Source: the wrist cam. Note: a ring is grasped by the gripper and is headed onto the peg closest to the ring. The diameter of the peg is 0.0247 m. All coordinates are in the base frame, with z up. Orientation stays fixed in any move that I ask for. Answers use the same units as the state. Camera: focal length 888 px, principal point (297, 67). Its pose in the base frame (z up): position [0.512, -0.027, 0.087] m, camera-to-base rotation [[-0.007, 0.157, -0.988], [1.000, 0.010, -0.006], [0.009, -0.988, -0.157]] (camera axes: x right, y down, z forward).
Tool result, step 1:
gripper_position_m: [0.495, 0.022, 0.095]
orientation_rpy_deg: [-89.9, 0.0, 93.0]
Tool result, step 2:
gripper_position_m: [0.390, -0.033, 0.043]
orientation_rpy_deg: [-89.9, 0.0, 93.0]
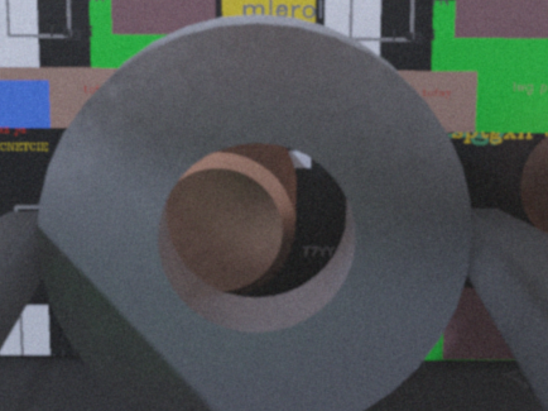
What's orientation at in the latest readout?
[-89.9, 0.0, 93.0]

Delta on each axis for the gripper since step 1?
[-0.105, -0.055, -0.052]

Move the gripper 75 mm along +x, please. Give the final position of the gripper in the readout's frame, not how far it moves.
[0.465, -0.033, 0.043]

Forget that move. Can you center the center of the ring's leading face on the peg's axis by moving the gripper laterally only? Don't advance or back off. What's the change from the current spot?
[0.000, -0.007, -0.006]
